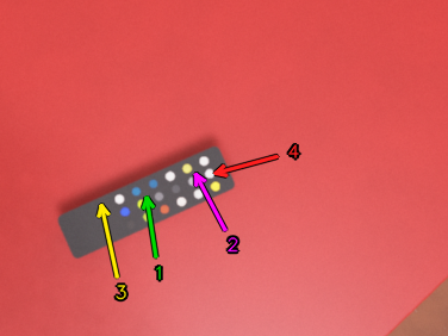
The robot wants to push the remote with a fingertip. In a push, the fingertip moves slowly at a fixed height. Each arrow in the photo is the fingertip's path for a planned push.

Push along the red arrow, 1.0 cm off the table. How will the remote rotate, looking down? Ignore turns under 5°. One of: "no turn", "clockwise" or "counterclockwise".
no turn
